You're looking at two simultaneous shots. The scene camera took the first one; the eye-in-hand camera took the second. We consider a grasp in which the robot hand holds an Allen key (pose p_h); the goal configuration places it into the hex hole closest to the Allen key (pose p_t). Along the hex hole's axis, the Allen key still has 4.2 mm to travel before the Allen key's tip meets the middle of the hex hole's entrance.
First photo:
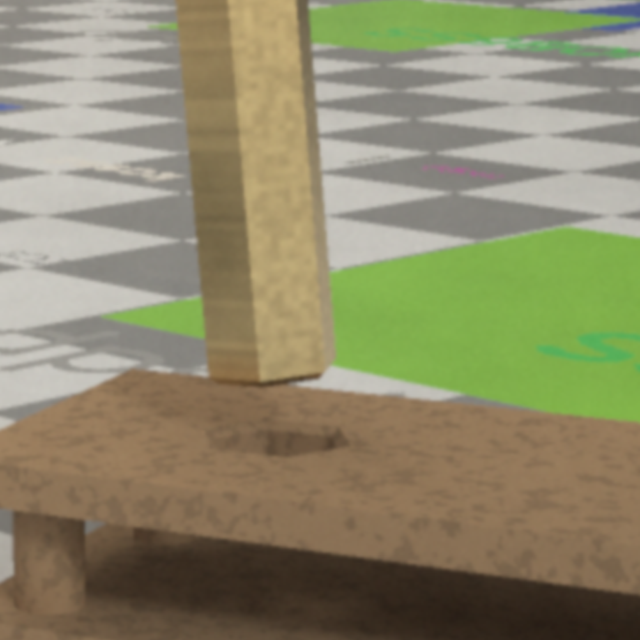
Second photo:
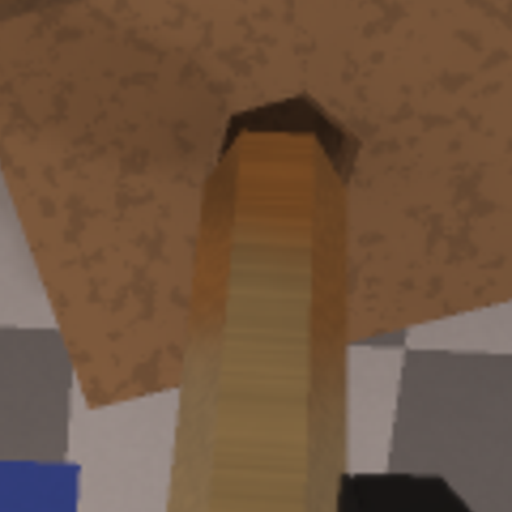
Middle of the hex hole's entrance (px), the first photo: [275, 437]
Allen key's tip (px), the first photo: [273, 375]
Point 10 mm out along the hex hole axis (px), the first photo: [278, 296]
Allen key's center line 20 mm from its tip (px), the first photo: [249, 87]
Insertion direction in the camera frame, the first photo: [0.02, 0.97, 0.26]
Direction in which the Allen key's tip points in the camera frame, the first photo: [0.11, 0.97, 0.21]
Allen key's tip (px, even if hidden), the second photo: [275, 183]
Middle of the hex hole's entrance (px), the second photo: [282, 162]
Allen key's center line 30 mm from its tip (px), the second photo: [260, 451]
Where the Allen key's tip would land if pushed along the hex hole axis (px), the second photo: [271, 155]
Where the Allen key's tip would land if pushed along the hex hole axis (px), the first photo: [272, 434]

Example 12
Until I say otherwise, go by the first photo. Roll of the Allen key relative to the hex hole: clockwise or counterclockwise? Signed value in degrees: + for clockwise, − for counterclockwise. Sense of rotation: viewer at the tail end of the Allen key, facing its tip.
18

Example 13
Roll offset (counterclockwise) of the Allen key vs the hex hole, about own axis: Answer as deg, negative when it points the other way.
-18

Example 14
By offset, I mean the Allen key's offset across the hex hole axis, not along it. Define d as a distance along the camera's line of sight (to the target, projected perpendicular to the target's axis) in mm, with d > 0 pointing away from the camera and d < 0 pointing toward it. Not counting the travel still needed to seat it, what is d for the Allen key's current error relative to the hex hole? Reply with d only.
0.9

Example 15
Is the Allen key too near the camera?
No

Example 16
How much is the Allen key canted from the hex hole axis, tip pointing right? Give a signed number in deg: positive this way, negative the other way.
6

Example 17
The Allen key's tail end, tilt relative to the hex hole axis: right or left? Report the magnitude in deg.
Left, 6°

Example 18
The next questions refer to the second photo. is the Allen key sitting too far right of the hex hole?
no
